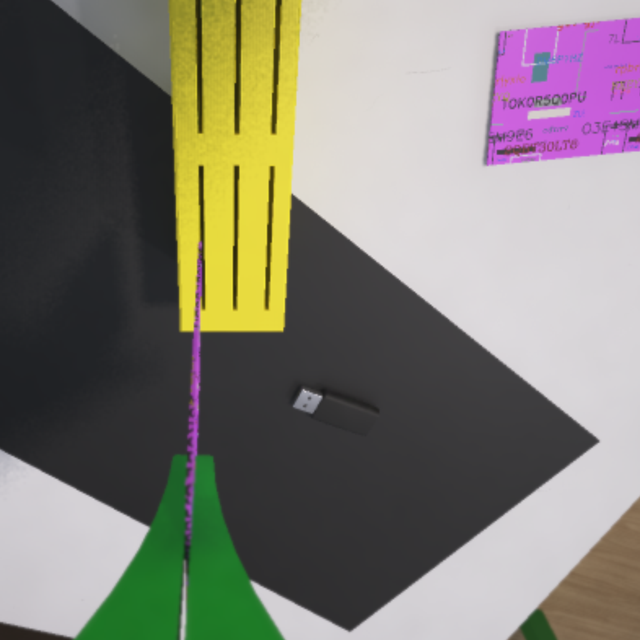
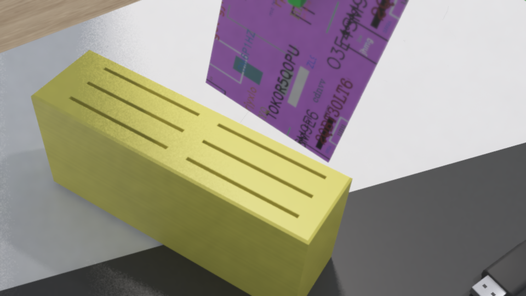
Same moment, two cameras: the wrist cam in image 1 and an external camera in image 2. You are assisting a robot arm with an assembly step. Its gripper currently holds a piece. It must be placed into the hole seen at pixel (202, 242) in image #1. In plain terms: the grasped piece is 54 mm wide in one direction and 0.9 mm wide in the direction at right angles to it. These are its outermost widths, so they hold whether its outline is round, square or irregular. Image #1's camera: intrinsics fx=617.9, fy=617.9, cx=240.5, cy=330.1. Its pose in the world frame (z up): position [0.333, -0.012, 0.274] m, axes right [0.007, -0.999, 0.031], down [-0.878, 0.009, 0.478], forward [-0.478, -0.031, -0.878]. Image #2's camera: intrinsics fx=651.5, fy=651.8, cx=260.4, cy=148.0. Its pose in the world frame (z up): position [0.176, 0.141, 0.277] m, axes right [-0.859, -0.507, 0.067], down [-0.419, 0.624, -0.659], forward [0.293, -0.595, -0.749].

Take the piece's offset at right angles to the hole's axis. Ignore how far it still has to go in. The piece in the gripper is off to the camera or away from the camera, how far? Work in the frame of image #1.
Away from the camera, 8.4 mm.

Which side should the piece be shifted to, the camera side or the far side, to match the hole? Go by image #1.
The camera side, 8.4 mm.

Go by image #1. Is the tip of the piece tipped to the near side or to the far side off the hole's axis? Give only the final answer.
near side
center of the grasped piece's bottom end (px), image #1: (198, 320)
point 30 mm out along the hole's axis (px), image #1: (199, 275)
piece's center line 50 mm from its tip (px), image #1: (193, 444)
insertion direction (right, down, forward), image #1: [-0.03, -0.48, 0.88]
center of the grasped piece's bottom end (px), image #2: (265, 121)
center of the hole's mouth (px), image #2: (240, 186)
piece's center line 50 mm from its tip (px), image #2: (300, 18)
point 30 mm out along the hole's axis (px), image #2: (244, 137)
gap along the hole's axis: 44.2 mm
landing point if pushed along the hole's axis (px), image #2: (258, 195)
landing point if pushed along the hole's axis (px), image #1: (202, 264)

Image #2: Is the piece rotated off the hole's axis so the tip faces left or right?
left

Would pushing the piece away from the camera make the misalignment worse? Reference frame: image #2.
No
